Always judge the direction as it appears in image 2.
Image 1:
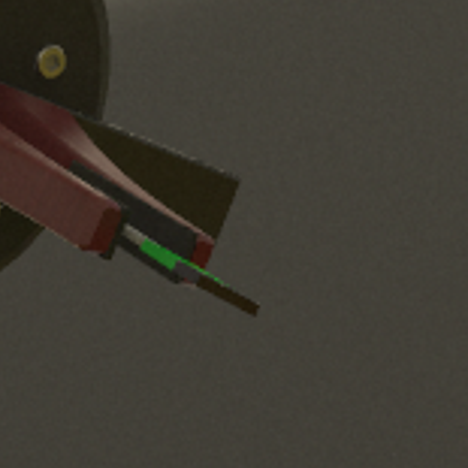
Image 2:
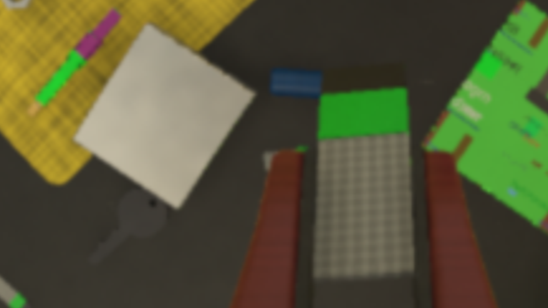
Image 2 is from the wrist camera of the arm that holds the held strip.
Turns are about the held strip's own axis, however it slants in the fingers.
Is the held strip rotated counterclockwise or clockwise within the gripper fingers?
counterclockwise
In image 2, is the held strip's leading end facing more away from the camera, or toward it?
away
